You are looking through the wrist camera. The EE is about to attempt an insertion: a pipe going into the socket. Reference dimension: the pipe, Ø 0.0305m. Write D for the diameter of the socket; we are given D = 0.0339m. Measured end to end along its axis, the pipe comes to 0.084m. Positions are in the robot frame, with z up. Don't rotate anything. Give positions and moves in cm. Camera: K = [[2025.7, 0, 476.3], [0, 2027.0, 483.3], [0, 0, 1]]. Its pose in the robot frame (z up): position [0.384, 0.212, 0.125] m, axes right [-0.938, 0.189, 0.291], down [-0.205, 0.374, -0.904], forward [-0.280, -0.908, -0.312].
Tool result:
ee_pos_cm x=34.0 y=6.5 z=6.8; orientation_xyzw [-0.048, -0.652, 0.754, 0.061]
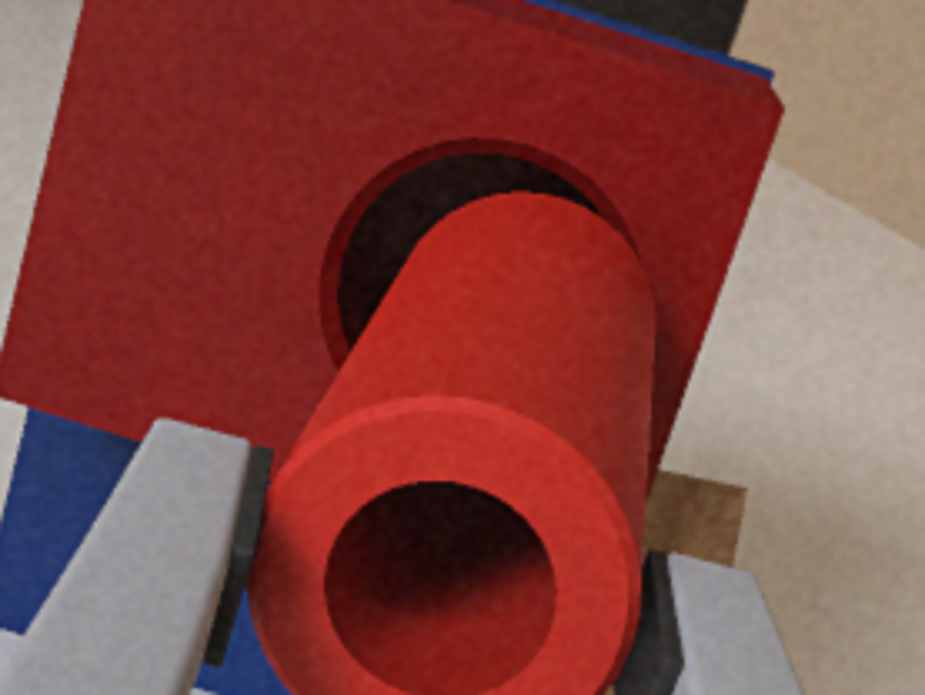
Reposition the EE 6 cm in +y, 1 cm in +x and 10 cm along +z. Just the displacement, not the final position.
x=1.0 y=6.0 z=10.0

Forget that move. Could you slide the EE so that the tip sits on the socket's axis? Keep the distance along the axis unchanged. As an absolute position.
x=34.5 y=6.4 z=6.9

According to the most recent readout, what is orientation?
[-0.048, -0.652, 0.754, 0.061]
